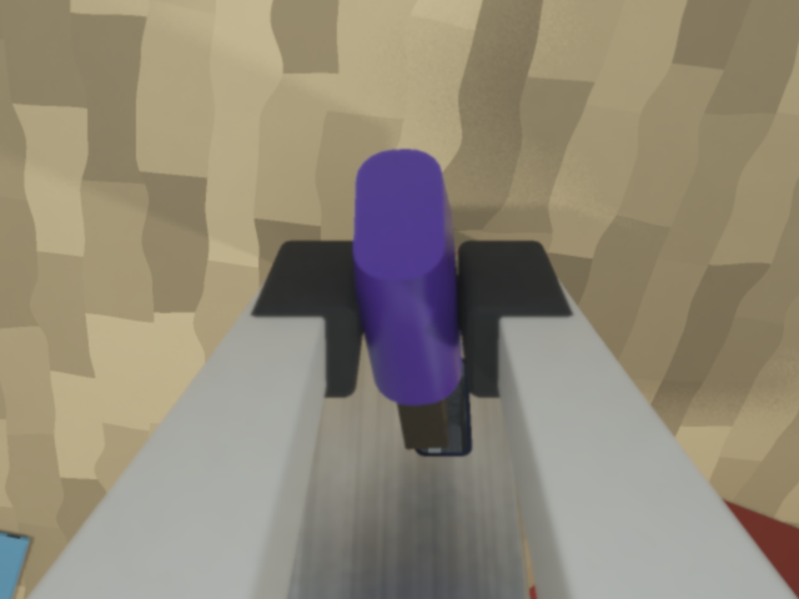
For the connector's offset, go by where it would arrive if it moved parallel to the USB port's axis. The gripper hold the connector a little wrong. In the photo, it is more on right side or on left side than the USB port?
Left side
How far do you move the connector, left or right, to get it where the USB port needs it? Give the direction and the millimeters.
2 mm right
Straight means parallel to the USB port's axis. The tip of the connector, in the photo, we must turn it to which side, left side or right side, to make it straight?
left
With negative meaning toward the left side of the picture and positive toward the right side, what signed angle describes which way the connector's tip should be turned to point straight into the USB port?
-4°
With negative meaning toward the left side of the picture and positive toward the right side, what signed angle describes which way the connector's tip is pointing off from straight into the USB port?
+4°
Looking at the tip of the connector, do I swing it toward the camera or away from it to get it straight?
Toward
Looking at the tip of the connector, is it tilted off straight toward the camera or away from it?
Away
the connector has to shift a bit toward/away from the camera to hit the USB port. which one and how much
away, 5 mm
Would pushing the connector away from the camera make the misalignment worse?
No
